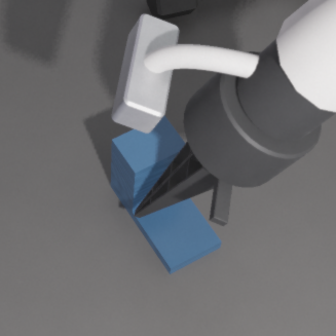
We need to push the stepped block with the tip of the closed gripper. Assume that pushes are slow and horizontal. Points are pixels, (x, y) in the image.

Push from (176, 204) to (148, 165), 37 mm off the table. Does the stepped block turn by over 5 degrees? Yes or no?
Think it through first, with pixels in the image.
In the image, it goes mostly up.
The center of mass is at (153, 179). Projected to the push's height, it's at (153, 173).
The push's line passes through the center of mass.
Pushing up, through the center of mass, slides it with almost no turn.
Answer: No
